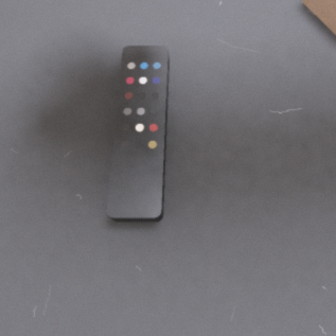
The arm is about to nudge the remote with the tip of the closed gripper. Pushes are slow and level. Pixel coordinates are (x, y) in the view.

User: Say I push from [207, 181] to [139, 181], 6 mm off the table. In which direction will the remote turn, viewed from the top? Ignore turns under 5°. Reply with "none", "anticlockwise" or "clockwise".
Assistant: clockwise
